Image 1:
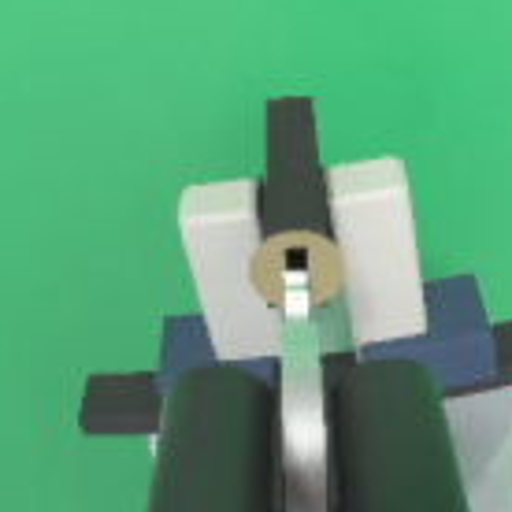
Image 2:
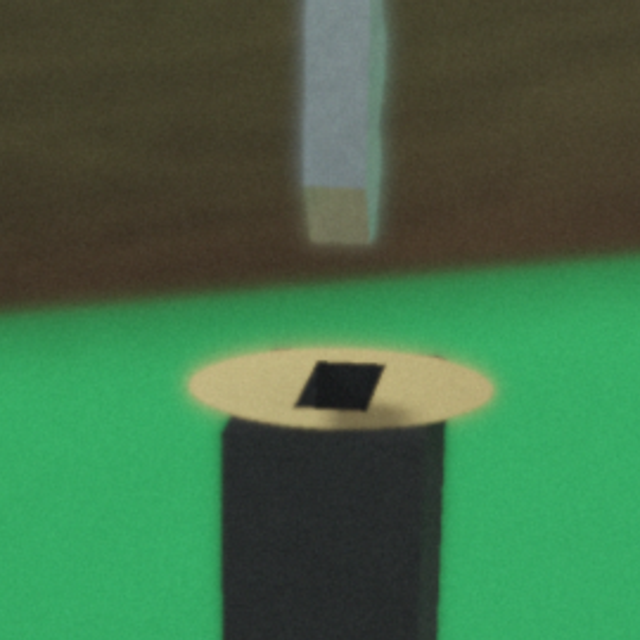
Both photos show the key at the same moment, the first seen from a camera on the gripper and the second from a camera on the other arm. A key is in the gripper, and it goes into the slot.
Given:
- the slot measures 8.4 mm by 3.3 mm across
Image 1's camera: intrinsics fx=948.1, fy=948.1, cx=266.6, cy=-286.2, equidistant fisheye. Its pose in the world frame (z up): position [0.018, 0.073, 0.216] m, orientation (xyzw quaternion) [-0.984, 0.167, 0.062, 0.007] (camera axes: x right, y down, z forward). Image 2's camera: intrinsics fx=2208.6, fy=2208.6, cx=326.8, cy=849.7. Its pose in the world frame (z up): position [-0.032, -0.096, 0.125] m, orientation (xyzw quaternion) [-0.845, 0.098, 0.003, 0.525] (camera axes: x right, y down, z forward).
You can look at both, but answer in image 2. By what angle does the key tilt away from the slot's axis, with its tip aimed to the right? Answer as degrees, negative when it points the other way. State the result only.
0
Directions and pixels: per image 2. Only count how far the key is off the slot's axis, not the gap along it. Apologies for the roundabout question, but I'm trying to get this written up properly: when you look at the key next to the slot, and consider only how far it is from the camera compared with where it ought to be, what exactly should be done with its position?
Move it closer to the camera
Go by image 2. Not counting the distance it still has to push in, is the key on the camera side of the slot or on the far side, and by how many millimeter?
On the far side, 2.4 mm.
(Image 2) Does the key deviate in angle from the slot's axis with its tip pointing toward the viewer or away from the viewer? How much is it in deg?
0 degrees
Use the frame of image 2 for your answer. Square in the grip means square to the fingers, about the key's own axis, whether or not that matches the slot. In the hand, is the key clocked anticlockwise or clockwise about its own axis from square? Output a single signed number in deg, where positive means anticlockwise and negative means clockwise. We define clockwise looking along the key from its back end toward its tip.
0
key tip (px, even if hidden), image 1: [295, 280]
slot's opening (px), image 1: [297, 271]
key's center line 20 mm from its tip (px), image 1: [299, 367]
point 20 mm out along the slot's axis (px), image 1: [300, 352]
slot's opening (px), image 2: [341, 386]
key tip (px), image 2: [343, 239]
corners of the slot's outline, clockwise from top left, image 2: [317, 361], [386, 364], [367, 413], [291, 409]
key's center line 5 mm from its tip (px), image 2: [345, 123]
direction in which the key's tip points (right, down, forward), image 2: [-0.02, 0.89, 0.46]
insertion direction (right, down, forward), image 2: [-0.01, 0.89, 0.45]
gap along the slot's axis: 6.1 mm
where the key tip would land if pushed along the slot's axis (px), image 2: [340, 372]
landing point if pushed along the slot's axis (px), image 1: [294, 257]
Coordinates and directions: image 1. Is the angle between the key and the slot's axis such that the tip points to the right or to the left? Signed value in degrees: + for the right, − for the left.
0
